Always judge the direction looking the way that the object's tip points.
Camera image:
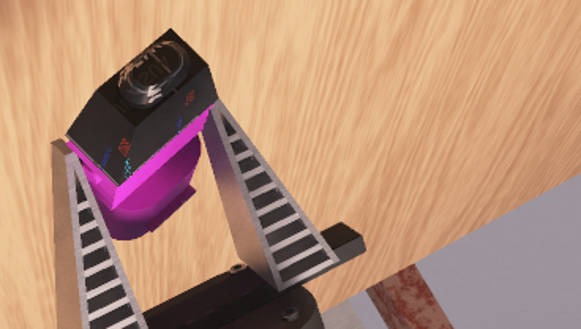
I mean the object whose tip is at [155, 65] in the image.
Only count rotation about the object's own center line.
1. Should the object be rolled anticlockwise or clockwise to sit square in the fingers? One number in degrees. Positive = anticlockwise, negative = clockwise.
17.9

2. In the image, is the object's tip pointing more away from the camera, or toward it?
Toward

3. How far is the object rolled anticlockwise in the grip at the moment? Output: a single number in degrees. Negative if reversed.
-17.9
